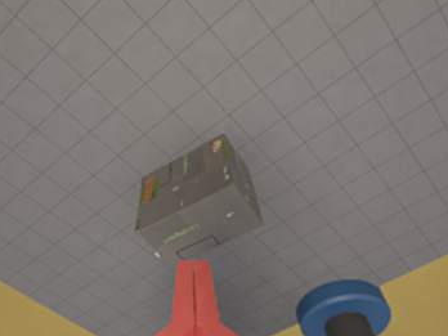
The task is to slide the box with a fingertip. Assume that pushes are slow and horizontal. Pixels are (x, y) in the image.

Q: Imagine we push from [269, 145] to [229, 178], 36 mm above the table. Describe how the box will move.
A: It slides along with almost no turn.
